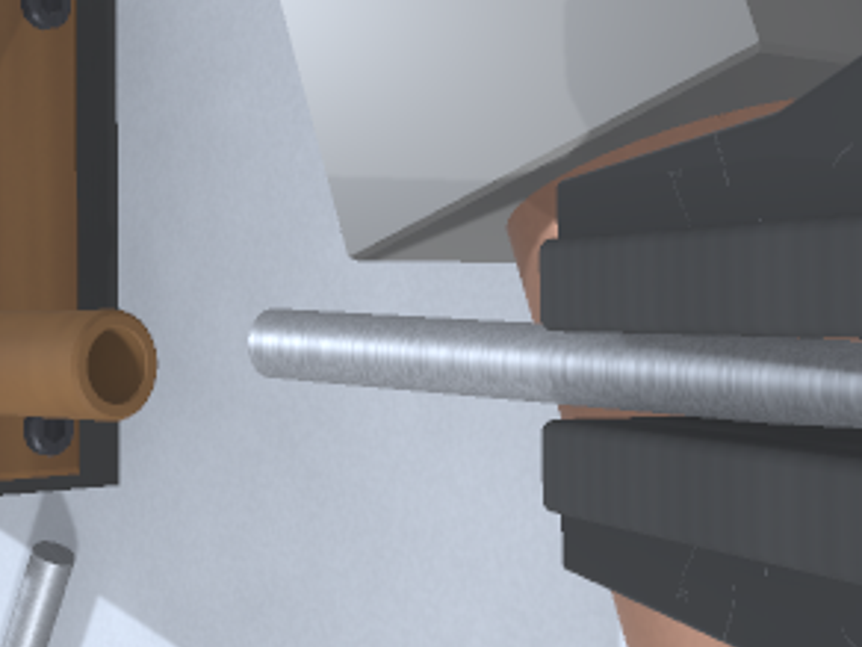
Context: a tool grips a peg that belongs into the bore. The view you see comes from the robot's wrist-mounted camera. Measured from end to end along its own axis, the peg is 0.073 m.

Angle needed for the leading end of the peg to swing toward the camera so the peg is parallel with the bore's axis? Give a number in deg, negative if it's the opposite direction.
-1

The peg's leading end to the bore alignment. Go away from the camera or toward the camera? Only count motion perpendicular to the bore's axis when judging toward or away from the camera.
toward

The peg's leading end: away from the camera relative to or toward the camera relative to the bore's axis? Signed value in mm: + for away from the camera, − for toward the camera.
+1.8
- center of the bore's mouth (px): (117, 365)
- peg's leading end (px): (272, 343)
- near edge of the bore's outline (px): (88, 365)
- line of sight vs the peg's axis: 45 degrees
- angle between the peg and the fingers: 28 degrees
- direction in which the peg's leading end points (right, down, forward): [-0.69, -0.02, 0.73]
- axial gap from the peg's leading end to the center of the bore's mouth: 16.9 mm
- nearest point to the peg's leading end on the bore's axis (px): (255, 368)
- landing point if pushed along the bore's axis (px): (134, 341)
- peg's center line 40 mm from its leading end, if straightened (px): (707, 348)
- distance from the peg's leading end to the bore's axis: 2.7 mm
